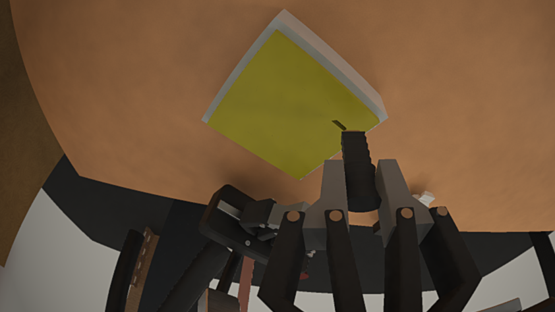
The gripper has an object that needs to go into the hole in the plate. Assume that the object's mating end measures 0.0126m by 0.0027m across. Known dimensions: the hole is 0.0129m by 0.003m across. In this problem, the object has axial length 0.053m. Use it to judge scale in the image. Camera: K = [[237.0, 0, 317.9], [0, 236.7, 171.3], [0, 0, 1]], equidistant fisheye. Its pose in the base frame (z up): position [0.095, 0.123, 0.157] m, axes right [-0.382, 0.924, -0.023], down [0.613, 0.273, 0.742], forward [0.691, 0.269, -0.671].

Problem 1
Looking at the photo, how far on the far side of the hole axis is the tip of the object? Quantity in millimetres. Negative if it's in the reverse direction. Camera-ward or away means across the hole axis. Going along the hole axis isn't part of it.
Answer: -2
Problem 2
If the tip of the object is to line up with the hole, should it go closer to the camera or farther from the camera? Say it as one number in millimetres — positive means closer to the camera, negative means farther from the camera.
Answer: -2
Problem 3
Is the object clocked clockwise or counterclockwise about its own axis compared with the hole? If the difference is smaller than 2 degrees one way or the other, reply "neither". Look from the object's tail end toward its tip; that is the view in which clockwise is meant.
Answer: counterclockwise
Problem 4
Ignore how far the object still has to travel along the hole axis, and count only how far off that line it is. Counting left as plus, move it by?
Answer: 7 mm
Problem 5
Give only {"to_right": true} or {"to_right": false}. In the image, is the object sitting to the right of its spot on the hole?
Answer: {"to_right": true}
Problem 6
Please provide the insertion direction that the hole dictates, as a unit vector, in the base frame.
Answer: [0.00, 0.00, -1.00]
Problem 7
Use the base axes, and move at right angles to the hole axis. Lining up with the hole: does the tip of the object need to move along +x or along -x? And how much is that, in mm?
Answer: 5 mm +x
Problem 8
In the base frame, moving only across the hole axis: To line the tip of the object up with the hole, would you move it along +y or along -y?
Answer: -y
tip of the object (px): (351, 131)
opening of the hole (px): (340, 125)
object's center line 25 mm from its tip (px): (356, 160)
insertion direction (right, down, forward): [0.02, -0.74, 0.67]
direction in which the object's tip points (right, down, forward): [0.00, -0.73, 0.69]
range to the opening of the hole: 15.2 cm
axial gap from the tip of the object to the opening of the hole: 10 mm
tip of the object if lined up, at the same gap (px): (340, 135)
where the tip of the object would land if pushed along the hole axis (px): (350, 121)
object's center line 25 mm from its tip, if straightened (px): (355, 161)
